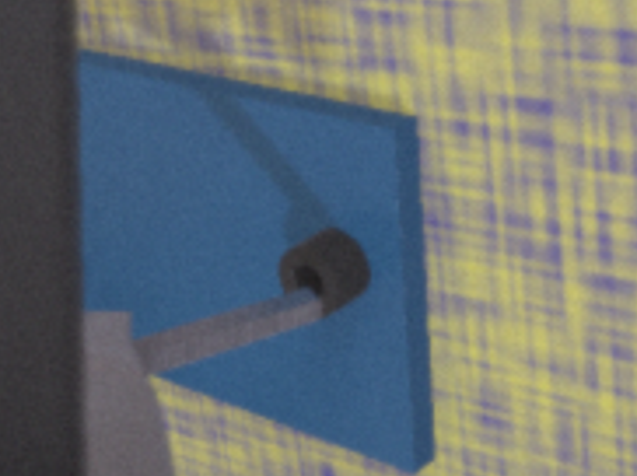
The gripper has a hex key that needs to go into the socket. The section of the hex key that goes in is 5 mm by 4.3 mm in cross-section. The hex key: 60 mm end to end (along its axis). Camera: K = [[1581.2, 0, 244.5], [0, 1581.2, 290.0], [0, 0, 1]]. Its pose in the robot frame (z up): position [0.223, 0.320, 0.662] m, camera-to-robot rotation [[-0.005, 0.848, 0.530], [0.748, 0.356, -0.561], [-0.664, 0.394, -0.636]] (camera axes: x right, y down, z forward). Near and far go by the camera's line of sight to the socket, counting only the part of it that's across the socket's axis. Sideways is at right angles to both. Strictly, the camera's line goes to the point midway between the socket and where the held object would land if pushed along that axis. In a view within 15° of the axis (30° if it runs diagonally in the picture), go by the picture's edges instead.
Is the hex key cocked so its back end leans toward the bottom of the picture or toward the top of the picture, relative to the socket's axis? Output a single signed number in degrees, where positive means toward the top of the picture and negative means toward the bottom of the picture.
9.7
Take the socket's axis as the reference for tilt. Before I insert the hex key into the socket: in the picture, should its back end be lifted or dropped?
Dropped
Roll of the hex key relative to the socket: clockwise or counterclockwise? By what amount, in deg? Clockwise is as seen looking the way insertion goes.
Unclear from this view: somewhere between 3.0° clockwise and 31.0° counterclockwise. I'd look again from closer, or from another side.
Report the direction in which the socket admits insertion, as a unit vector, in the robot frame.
[0.00, 0.00, -1.00]
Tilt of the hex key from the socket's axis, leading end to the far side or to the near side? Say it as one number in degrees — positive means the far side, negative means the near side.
7.6
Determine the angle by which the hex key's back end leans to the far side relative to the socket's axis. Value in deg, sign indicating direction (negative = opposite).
-7.6
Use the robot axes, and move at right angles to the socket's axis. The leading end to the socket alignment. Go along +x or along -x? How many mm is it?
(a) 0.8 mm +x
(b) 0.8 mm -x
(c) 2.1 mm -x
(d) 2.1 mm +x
d
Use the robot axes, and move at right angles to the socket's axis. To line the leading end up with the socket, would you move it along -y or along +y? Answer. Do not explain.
-y
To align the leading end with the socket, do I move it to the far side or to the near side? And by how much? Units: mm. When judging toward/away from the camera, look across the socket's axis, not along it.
far side, 5.5 mm
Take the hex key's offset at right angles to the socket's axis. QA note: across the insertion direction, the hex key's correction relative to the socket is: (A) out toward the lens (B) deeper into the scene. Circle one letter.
B
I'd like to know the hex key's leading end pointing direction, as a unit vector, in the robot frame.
[0.21, 0.03, -0.98]
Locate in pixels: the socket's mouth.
(307, 283)
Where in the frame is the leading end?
(308, 305)
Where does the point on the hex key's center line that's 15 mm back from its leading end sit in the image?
(229, 330)
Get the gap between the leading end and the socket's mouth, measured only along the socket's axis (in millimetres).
6.9 mm
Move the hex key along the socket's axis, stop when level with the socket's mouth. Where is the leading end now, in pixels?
(341, 284)
